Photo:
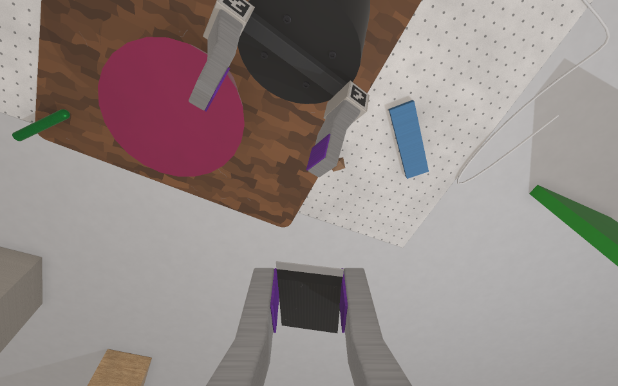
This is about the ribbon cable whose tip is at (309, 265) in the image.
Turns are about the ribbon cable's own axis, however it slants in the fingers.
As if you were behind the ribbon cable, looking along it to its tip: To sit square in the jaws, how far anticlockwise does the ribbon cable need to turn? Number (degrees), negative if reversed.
-9
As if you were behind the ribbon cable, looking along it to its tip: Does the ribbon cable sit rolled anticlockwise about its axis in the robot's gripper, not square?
Yes
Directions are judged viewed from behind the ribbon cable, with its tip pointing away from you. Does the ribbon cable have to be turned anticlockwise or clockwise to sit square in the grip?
Clockwise
